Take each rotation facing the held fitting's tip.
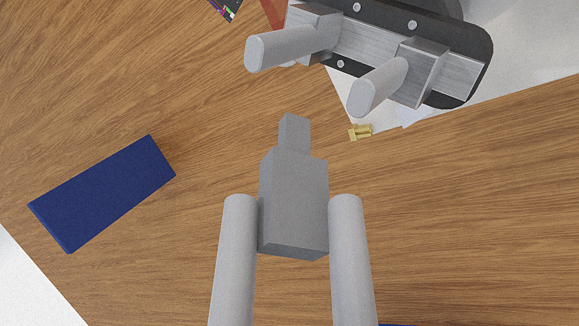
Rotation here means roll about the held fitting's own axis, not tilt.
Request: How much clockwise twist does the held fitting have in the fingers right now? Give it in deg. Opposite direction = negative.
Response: -26.5
